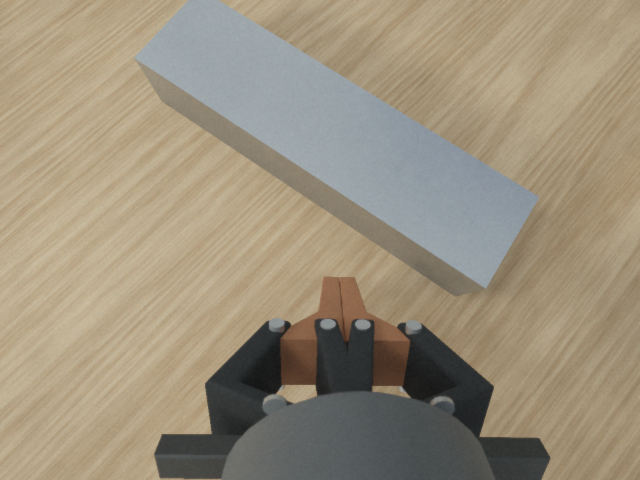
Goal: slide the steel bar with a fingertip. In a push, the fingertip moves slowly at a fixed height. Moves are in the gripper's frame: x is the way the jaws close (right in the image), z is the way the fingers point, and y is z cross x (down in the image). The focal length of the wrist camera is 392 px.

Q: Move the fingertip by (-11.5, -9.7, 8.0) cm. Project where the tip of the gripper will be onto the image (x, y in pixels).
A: (84, 10)

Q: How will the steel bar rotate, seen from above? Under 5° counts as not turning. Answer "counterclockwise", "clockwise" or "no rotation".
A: no rotation

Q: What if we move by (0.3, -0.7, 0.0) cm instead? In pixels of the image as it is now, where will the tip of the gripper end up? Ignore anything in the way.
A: (345, 281)

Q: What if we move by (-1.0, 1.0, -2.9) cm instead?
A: (311, 373)

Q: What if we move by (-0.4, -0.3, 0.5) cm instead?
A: (328, 283)
